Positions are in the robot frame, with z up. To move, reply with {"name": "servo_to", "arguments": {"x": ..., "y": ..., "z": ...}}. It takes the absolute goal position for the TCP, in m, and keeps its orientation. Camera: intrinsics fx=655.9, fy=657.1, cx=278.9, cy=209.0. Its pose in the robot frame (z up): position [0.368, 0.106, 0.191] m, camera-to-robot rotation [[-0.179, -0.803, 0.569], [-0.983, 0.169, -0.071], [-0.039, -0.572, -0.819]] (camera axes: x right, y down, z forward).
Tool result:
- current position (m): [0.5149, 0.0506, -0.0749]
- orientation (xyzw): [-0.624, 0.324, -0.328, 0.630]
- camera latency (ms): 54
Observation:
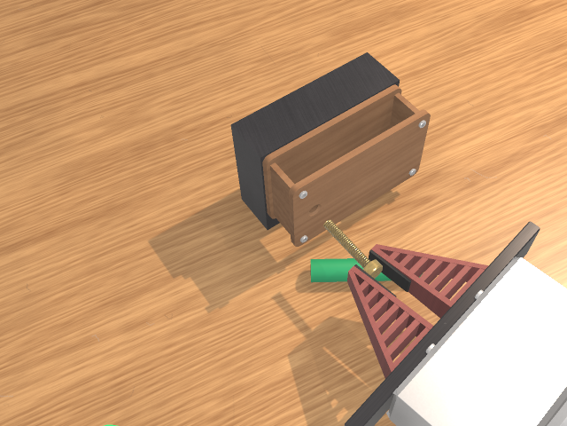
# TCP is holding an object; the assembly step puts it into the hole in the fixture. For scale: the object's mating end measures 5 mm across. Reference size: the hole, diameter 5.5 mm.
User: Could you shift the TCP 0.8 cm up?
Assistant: {"name": "servo_to", "arguments": {"x": 0.5149, "y": 0.0506, "z": -0.0669}}

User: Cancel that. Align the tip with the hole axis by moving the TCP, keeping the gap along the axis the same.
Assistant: {"name": "servo_to", "arguments": {"x": 0.5150, "y": 0.0504, "z": -0.0759}}
